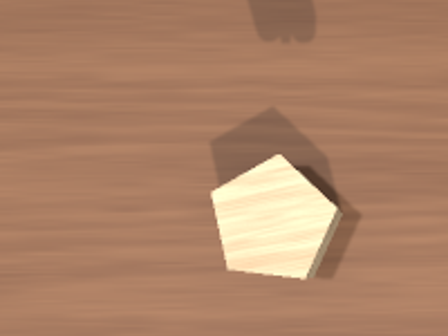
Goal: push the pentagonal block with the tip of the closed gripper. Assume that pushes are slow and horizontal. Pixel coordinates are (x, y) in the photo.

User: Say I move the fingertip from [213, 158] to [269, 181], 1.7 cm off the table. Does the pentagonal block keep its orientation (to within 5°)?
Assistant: No.

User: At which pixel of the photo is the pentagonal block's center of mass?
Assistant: [278, 223]

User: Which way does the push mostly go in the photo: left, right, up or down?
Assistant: right
